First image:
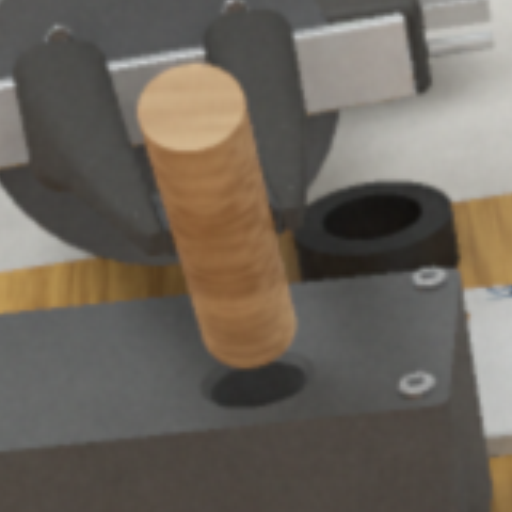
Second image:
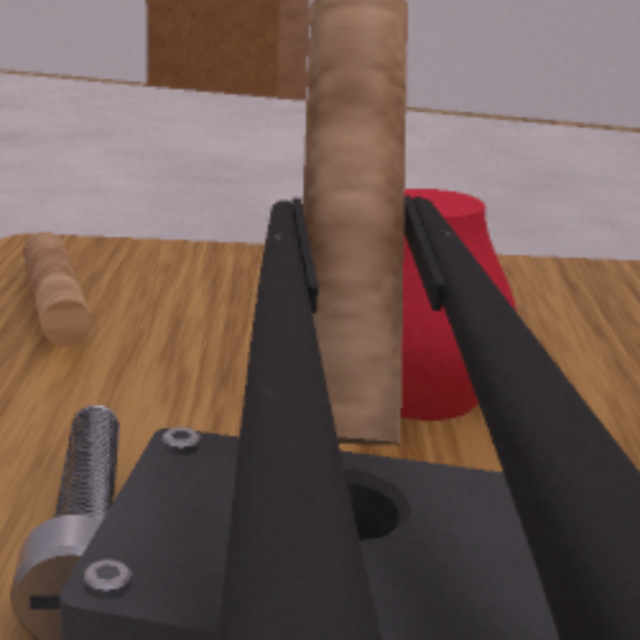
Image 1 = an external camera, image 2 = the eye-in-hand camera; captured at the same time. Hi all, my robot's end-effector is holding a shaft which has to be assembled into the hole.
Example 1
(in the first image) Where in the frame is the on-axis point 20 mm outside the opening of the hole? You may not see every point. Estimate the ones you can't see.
(238, 278)
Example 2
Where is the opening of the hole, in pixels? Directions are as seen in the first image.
(257, 378)
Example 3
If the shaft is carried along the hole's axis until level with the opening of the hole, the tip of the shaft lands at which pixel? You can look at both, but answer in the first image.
(259, 378)
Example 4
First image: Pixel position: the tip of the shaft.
(249, 327)
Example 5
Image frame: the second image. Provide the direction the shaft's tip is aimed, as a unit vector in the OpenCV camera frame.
[-0.07, 0.97, -0.23]
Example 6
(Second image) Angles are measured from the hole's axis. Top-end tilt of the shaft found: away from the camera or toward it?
The top end is tilted 32.0° away from the camera.
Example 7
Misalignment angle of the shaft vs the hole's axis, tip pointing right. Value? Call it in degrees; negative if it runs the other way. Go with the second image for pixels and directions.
1.9
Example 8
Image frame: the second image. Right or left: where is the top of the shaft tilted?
left
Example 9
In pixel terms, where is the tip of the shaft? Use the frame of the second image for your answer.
(346, 440)
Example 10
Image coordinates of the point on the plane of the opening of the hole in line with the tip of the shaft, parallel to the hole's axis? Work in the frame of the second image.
(342, 501)
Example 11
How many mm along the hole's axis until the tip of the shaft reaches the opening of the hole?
10.3 mm
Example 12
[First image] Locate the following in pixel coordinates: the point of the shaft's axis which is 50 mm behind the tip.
(209, 174)
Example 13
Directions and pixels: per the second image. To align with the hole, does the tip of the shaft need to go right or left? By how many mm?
Right, 0.3 mm
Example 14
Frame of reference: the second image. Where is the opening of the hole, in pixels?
(344, 502)
